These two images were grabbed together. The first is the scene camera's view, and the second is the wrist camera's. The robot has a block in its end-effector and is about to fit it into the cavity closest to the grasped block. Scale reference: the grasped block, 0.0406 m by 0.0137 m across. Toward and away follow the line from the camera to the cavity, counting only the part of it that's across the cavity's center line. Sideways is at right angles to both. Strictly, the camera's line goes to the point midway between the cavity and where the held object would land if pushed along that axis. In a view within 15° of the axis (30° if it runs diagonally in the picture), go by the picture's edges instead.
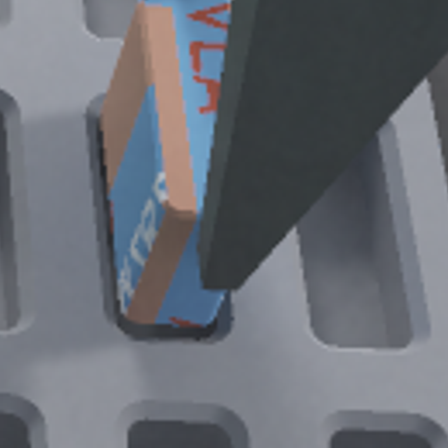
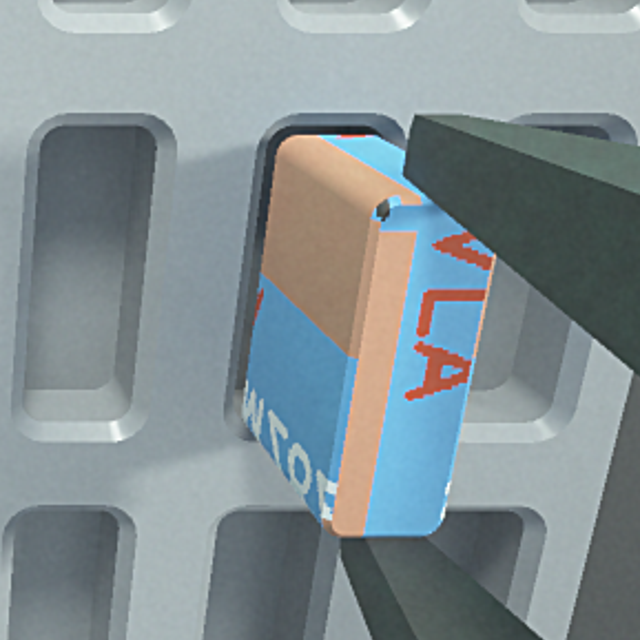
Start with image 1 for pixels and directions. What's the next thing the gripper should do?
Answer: It's lined up and straight, so push it straight in.
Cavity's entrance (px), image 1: [157, 214]
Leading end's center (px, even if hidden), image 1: [155, 213]
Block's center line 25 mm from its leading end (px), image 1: [194, 111]
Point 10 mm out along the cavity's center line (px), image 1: [172, 174]
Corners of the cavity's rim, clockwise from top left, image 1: [96, 101], [193, 105], [222, 334], [119, 329]
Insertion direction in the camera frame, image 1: [-0.03, 0.57, 0.82]
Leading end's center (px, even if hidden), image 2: [309, 286]
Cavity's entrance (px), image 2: [311, 285]
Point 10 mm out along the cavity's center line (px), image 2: [343, 314]
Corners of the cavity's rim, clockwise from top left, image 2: [275, 128], [394, 128], [345, 429], [235, 429]
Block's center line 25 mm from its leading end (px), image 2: [398, 366]
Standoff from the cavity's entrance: 0 mm
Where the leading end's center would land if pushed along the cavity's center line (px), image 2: [308, 285]
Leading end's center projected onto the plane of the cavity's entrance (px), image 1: [154, 214]
